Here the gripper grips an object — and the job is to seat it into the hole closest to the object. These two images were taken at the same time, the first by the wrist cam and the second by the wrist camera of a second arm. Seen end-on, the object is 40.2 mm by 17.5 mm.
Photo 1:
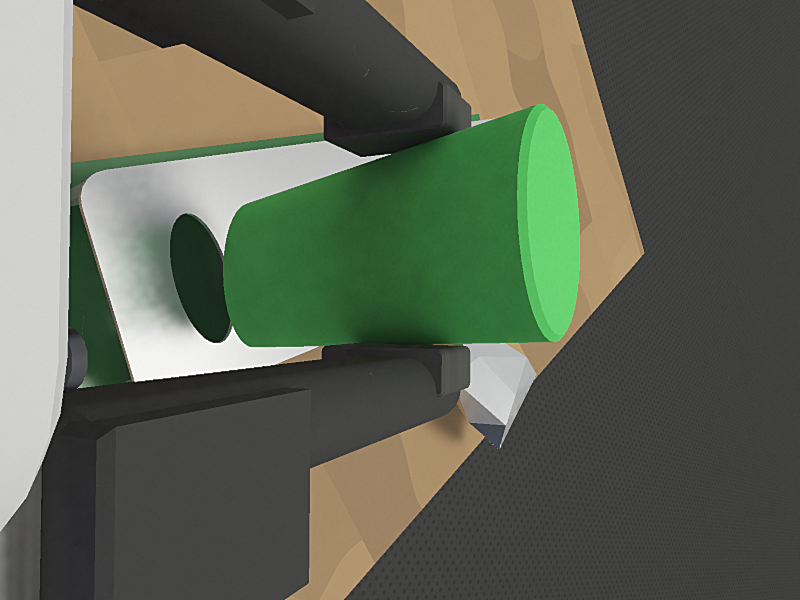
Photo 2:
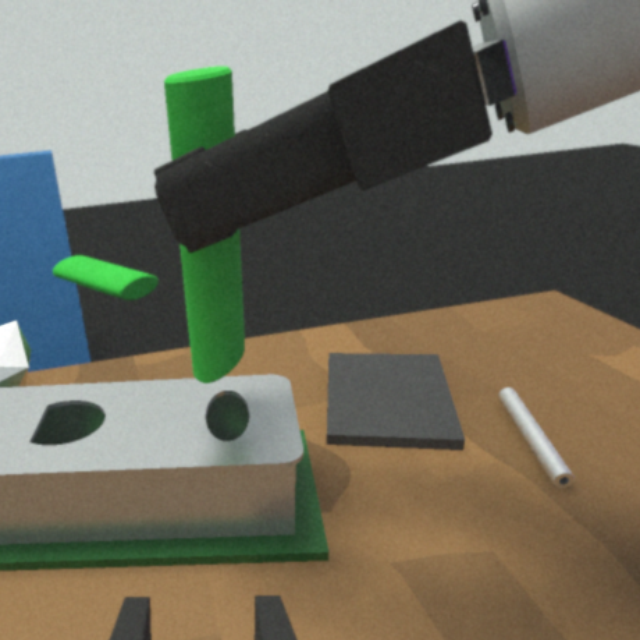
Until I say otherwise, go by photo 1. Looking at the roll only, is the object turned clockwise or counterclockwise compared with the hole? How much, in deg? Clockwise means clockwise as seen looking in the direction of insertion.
17° clockwise
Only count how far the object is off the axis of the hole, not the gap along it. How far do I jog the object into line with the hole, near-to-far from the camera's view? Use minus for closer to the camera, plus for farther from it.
-1.8 mm
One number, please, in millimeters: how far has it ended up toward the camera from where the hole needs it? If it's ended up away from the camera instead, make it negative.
-1.8 mm
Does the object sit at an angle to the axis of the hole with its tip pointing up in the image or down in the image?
down
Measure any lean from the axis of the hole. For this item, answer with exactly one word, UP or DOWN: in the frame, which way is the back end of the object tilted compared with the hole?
UP
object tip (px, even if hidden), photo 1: (250, 275)
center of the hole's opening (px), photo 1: (203, 279)
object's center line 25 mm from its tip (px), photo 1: (301, 266)
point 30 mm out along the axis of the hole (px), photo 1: (254, 272)
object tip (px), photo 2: (219, 359)
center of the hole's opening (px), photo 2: (227, 414)
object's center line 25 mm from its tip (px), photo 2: (215, 299)
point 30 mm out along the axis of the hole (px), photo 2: (223, 347)
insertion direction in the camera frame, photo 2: [0.07, 0.85, 0.52]
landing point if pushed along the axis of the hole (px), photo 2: (223, 413)
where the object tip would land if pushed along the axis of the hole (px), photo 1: (209, 280)
